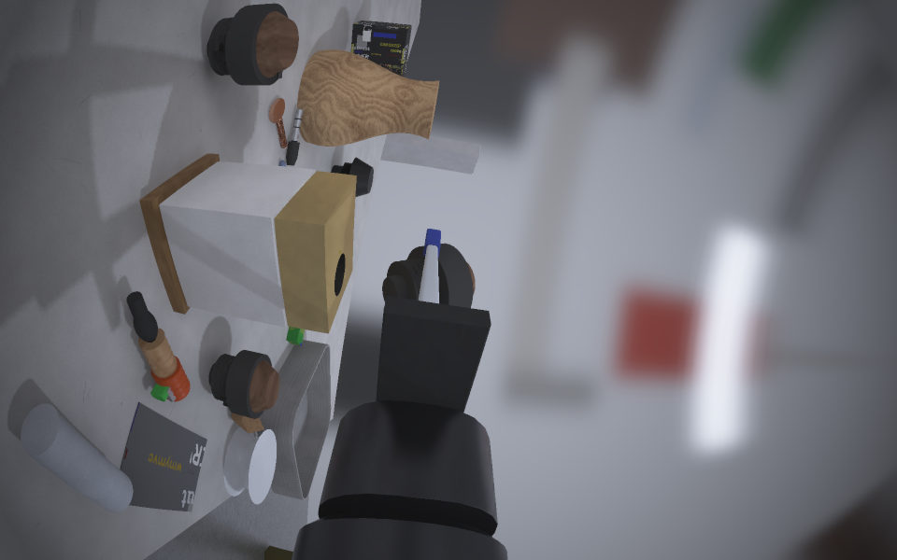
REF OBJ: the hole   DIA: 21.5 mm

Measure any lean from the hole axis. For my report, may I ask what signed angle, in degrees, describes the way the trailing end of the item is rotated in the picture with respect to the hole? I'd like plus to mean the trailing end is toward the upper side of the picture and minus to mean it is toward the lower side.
+18°
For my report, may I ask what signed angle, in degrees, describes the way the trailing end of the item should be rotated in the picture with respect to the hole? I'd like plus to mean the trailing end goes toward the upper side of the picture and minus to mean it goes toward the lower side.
-18°
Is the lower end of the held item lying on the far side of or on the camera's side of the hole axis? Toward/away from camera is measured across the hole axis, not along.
Far side
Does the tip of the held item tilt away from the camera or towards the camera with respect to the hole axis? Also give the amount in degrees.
Towards, 30 degrees
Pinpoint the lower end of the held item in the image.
[390, 294]
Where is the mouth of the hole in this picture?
[340, 274]
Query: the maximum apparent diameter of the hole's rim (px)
43 px
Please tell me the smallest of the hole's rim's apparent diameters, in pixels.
9 px
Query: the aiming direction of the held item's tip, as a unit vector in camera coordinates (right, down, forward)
[-0.81, 0.16, -0.56]
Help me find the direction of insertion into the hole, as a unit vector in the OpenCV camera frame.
[-0.98, -0.15, -0.09]
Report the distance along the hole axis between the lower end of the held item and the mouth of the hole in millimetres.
25.7 mm
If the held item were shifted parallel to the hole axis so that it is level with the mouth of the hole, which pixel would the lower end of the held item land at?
[341, 287]
